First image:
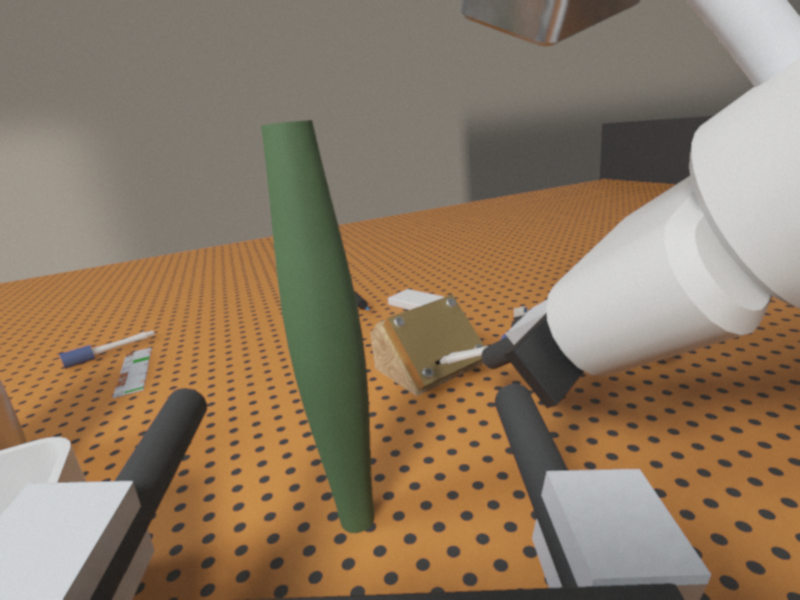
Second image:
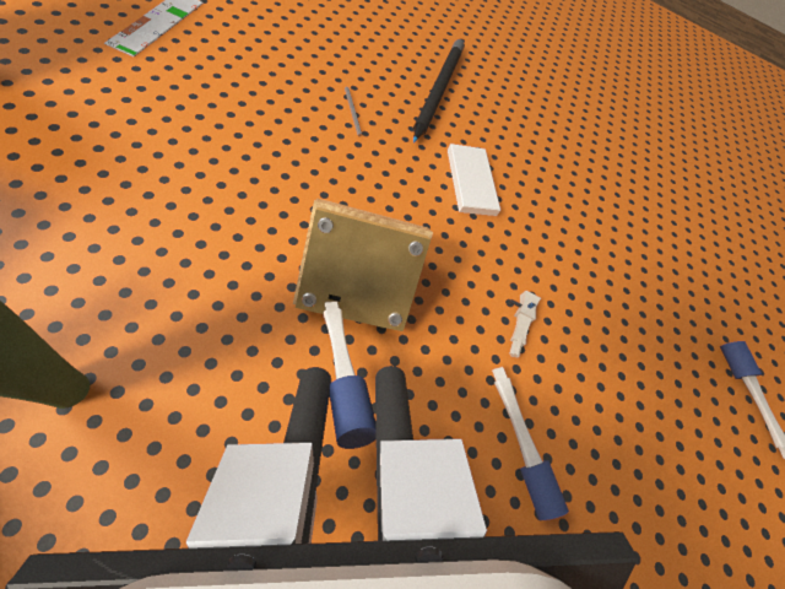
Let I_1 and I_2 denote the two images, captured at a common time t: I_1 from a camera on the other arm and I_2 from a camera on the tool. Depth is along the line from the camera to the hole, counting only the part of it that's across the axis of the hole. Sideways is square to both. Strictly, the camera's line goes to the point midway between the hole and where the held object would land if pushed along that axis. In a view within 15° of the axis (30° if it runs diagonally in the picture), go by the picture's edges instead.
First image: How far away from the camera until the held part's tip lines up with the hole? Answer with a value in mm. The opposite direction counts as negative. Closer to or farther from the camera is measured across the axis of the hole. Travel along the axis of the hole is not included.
1.2

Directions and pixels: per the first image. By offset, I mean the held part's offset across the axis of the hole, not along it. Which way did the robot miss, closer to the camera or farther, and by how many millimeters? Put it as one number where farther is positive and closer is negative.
-1.2 mm

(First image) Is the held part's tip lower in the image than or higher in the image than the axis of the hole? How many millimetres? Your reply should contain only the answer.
0.7 mm lower

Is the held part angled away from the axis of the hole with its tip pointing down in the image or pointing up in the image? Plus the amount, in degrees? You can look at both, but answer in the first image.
22.1° up

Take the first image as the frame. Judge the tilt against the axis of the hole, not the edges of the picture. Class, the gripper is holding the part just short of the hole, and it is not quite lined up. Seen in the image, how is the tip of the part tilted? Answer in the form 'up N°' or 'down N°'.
up 22.1°

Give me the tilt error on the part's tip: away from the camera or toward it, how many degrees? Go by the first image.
Toward the camera, 10.8°

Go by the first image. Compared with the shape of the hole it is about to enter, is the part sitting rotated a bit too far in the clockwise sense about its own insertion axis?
No

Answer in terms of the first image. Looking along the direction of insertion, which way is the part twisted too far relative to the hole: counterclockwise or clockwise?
counterclockwise
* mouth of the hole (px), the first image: [439, 361]
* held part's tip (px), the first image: [442, 360]
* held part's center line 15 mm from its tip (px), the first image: [462, 355]
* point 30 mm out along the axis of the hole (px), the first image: [461, 340]
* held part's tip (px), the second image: [331, 303]
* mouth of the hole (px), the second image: [334, 298]
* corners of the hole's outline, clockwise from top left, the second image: [329, 294], [341, 296], [340, 301], [327, 299]
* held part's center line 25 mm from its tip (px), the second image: [339, 345]
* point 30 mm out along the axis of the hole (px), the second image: [329, 323]
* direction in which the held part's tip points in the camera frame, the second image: [-0.25, -0.64, 0.73]
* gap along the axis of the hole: 5.9 mm
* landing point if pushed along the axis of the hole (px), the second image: [331, 299]
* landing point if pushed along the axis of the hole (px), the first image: [438, 364]
